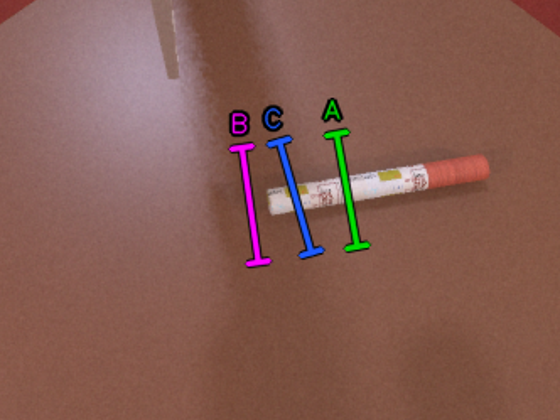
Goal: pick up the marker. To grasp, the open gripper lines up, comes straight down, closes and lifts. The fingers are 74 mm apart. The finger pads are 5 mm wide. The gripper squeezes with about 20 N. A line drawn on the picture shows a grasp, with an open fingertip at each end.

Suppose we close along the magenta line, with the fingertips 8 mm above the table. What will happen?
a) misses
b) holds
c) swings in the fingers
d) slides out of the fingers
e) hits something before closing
a
